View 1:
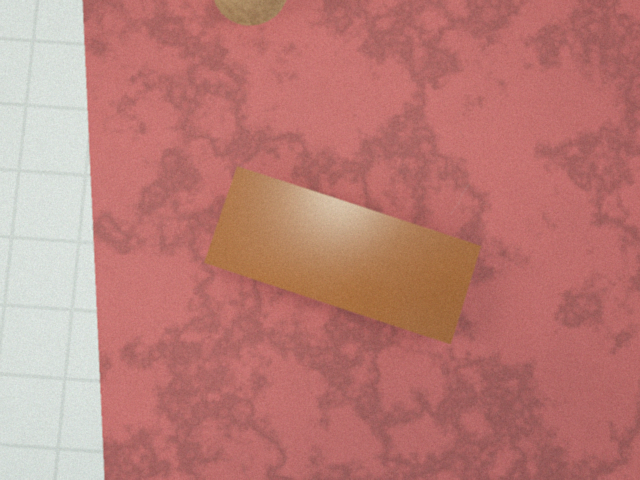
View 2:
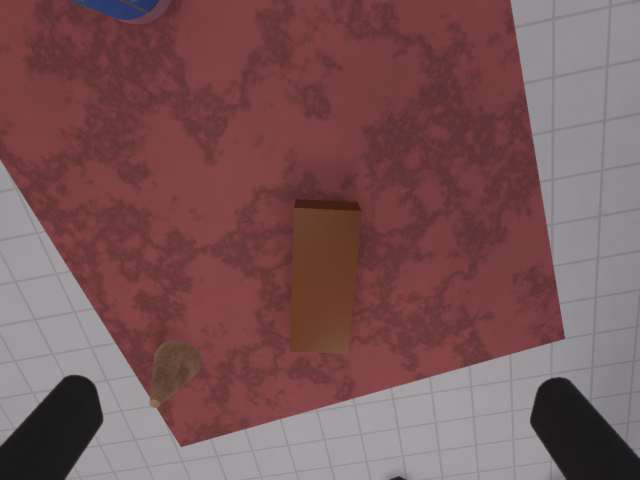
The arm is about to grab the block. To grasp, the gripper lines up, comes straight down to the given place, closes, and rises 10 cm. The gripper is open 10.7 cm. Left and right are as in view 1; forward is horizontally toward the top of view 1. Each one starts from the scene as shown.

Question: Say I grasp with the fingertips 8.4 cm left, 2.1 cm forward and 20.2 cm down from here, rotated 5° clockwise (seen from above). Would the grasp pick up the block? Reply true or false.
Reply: true

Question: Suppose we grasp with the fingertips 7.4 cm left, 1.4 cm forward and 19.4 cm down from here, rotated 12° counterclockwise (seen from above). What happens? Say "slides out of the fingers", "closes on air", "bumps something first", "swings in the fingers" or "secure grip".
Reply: secure grip

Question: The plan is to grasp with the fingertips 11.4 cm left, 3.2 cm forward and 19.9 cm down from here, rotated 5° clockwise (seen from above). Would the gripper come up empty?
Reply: No.

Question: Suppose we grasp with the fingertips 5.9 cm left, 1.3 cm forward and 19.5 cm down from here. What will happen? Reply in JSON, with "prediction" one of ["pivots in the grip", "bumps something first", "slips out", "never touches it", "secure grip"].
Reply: {"prediction": "secure grip"}

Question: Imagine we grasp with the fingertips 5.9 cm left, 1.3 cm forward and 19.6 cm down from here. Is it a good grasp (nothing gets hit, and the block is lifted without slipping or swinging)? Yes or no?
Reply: Yes

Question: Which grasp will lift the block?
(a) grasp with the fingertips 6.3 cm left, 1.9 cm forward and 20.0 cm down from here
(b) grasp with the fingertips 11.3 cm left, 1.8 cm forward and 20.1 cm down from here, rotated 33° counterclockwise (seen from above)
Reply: (a)
